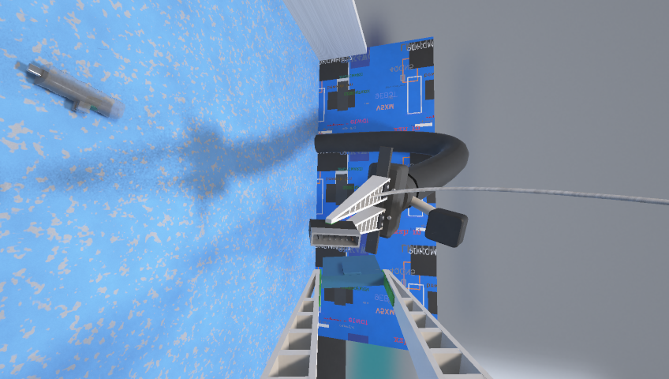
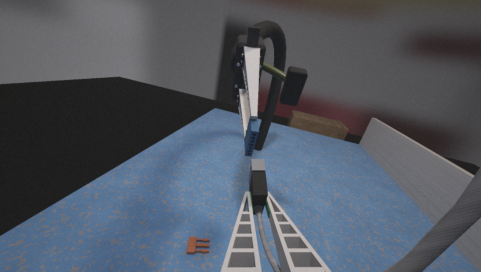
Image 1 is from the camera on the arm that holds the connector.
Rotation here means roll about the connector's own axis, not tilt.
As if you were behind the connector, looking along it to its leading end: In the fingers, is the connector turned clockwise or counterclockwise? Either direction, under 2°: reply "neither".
Counterclockwise
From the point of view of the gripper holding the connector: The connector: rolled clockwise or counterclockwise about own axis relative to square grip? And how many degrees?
Counterclockwise, 3°
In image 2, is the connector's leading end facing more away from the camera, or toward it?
Toward
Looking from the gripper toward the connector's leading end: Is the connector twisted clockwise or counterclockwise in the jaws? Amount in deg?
Counterclockwise, 3°
